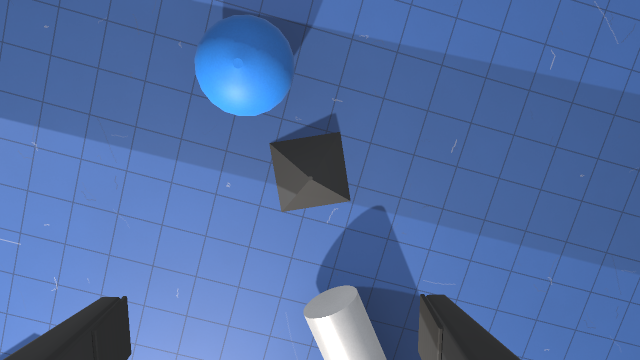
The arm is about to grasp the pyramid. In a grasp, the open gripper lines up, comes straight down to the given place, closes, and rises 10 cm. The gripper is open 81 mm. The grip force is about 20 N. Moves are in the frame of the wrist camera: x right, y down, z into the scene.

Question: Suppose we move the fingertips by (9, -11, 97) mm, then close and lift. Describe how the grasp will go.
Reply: The fingers miss it, and close on air.

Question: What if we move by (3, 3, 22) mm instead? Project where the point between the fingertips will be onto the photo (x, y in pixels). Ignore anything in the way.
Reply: (291, 312)

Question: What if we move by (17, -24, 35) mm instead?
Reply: (331, 225)

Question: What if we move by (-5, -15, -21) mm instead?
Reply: (246, 286)

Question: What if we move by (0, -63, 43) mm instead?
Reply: (286, 118)

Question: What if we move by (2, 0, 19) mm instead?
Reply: (288, 305)
